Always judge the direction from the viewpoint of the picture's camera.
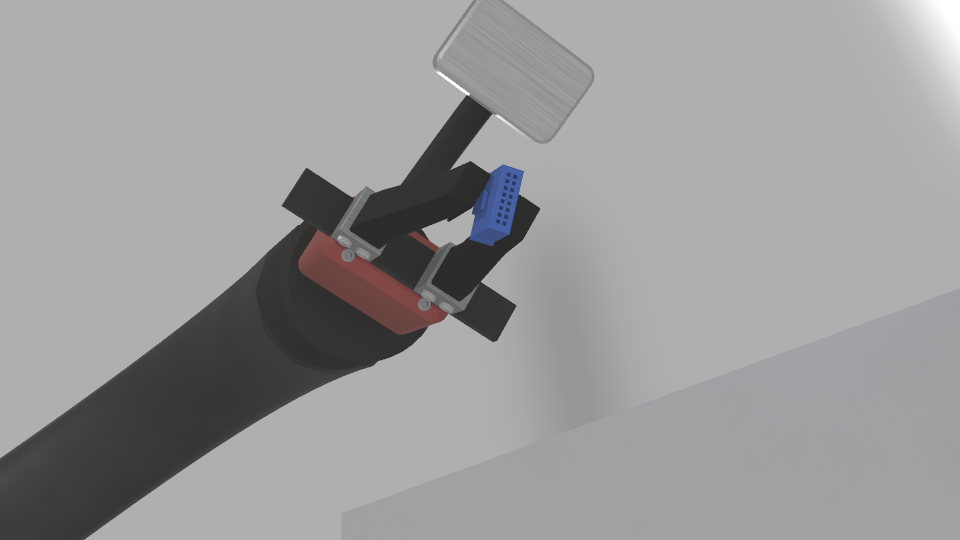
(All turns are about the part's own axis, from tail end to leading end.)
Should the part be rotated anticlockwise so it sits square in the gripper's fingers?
No
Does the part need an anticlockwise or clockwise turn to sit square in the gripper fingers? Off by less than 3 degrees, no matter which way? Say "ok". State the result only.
Clockwise
